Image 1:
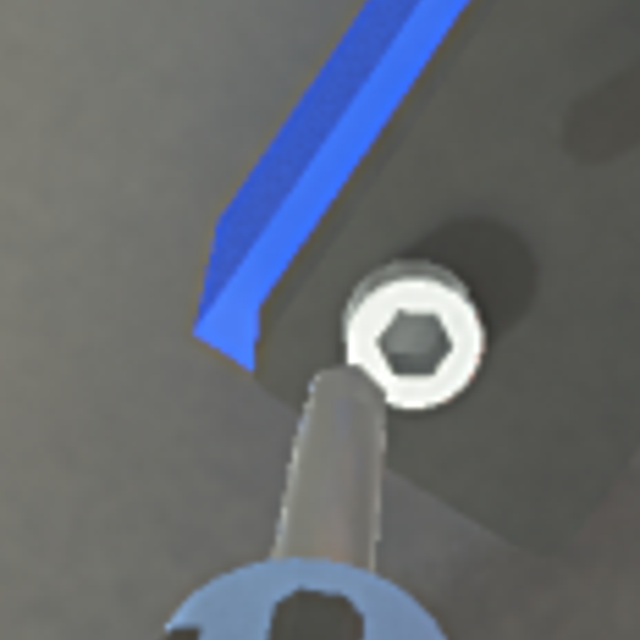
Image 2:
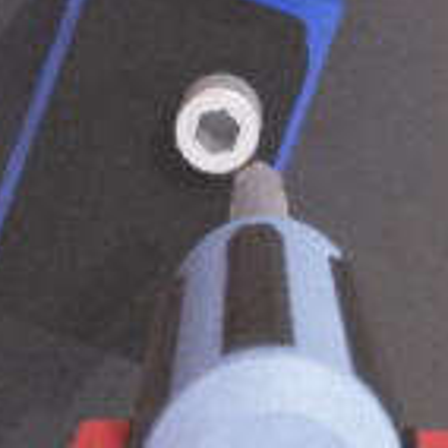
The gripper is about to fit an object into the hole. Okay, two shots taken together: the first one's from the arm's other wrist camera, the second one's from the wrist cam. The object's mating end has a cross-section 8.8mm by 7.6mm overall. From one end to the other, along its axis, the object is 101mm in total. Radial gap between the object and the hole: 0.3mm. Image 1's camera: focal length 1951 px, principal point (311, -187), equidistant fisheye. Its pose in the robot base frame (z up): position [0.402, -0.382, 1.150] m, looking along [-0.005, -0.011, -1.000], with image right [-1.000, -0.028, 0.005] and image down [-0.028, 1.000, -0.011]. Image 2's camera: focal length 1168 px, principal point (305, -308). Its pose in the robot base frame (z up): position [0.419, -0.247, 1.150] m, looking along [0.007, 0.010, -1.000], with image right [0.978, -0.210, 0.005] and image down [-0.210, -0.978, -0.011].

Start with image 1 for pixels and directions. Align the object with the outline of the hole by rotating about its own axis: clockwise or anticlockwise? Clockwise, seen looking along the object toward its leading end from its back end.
Clockwise
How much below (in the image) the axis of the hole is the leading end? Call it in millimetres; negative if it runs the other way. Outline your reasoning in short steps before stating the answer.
Leading end at (346, 397), hole at (415, 344)
Gap along the axis ≈ 27.0 mm
Pushed straight in, it lands at (341, 333)
Its miss has a component of 11.7 px toward the top of the picture
Scale that way ≈ 8.15 px/mm
Offset = 11.7 / 8.15 = 1.4 mm
Answer: -1.4
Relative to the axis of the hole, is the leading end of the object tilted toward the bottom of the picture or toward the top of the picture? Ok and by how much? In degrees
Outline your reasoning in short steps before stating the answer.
Leading end at (346, 397)
30 mm back along its center line: (328, 528)
If it were straight, that would be at (354, 492)
The difference has a component of 37.0 px toward the bottom of the picture
At about 10.34 px/mm, that's 37.0 / 10.34 = 3.6 mm
Its back end leans asin(3.6 / 30) = 7° that way, so its leading end points toward the top of the picture
Answer: 7° up
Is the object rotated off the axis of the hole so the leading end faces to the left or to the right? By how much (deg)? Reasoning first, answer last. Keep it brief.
Leading end at (346, 397)
30 mm back along its center line: (328, 528)
If it were straight, that would be at (354, 492)
The difference has a component of 25.9 px to the left
At about 11.23 px/mm, that's 25.9 / 11.23 = 2.3 mm
Its back end leans asin(2.3 / 30) = 4° that way, so its leading end points to the right
Answer: 4° right
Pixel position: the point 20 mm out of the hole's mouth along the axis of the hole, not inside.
(425, 391)
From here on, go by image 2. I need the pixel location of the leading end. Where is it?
(257, 186)
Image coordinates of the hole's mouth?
(217, 131)
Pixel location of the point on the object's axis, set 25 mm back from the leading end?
(259, 233)
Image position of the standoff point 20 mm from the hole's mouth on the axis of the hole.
(209, 173)
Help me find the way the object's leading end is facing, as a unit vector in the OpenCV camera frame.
[-0.05, 0.15, 0.99]
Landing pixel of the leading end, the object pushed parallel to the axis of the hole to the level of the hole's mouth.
(262, 128)
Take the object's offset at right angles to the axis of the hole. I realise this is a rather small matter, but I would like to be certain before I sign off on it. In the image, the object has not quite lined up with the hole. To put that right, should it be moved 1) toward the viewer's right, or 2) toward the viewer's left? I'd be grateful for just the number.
2
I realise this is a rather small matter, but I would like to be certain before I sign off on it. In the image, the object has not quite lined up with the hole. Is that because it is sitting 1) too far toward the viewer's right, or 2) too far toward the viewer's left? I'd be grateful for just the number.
1
